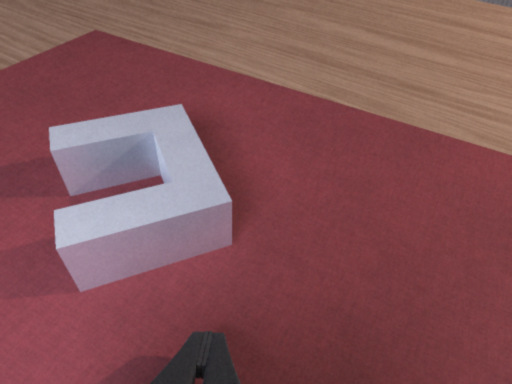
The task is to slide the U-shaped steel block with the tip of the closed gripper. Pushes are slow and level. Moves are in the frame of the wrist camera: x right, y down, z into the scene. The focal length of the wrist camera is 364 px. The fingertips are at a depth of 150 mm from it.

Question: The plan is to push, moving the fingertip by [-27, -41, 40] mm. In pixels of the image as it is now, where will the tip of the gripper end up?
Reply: [166, 227]

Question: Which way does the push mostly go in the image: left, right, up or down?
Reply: up

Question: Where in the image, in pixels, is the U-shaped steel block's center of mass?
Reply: [149, 181]

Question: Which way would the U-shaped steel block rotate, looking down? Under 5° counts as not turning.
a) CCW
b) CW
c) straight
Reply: c
